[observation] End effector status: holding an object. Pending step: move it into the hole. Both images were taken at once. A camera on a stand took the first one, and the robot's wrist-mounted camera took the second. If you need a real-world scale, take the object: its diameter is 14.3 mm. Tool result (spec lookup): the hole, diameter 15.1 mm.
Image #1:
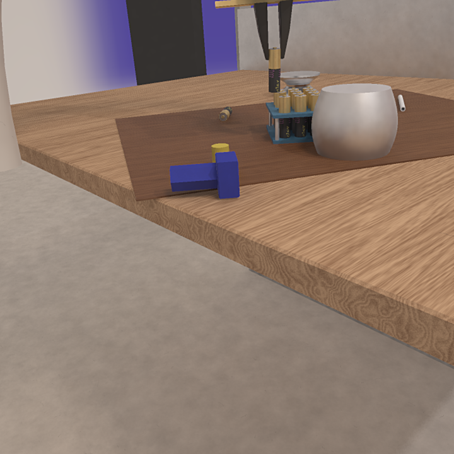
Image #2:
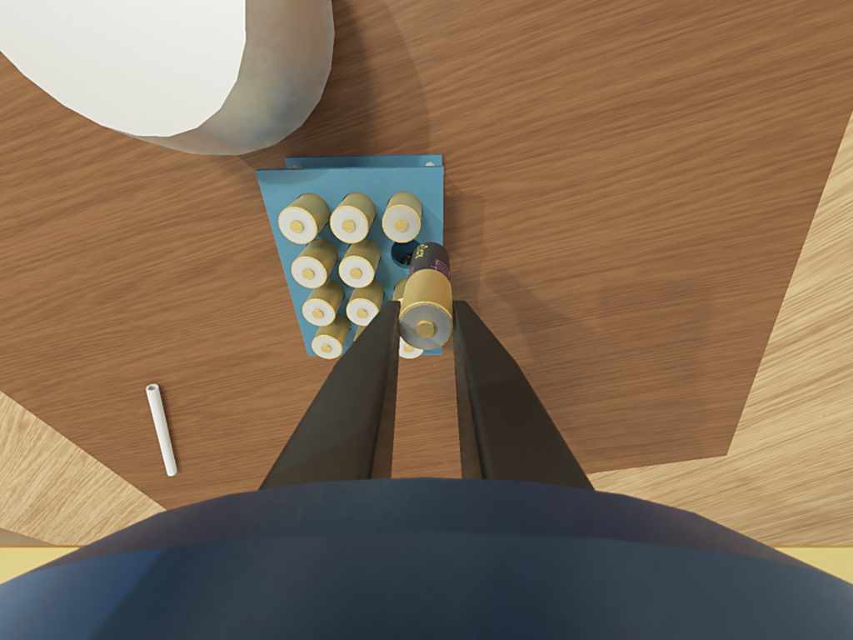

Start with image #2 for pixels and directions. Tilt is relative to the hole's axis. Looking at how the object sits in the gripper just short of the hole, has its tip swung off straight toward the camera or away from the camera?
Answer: Its tip has swung 4° away from the camera.

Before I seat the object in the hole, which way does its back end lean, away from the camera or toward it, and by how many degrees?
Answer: Toward the camera, by 4 degrees.

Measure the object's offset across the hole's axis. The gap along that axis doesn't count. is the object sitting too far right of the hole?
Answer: yes

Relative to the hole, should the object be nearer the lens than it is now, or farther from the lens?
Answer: Farther

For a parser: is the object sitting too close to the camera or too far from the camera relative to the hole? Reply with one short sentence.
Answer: It is too close to the camera.

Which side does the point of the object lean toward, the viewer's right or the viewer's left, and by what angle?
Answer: The viewer's right, 2°
